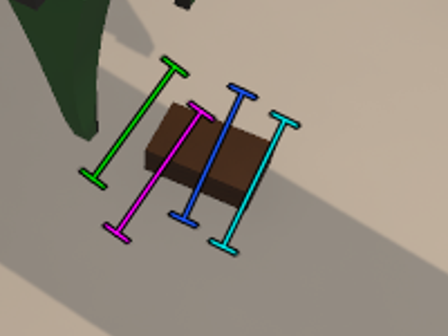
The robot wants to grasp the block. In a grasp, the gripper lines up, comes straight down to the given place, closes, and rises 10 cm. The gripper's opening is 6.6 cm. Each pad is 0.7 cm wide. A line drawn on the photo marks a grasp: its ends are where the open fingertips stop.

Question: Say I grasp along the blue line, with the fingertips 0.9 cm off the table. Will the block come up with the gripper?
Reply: Yes.
